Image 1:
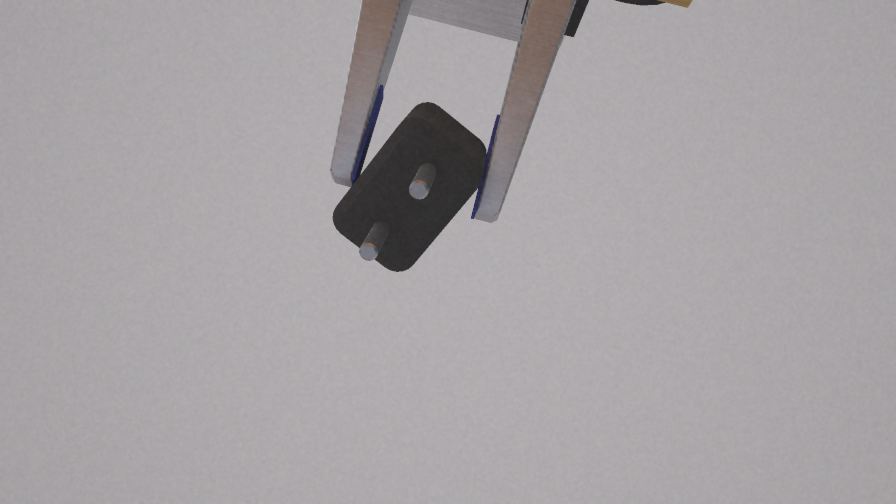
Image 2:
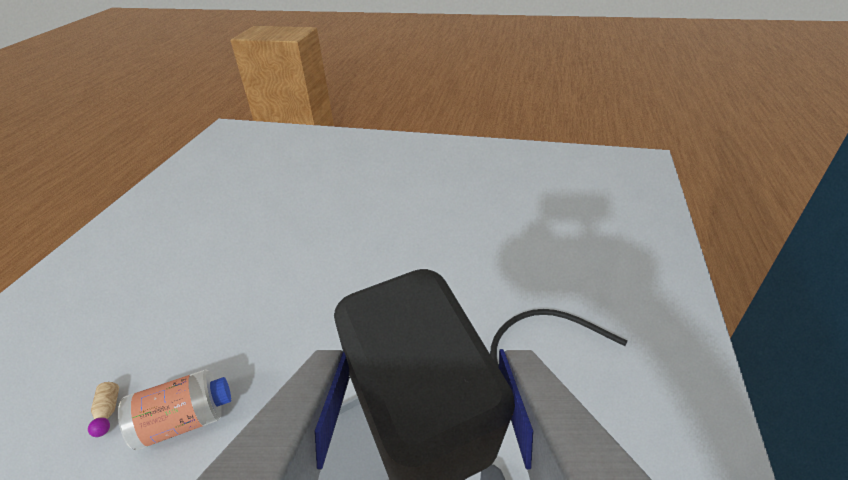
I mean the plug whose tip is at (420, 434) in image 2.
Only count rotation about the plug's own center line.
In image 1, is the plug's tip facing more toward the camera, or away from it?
Toward
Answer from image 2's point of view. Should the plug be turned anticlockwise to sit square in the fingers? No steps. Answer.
No
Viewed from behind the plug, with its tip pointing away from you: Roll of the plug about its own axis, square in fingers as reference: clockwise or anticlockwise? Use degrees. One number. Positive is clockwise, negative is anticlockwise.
-24.9
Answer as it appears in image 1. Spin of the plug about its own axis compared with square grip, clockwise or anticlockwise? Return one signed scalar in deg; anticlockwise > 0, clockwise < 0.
-24.9
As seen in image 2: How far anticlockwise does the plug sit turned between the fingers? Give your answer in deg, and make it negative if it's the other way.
+24.9
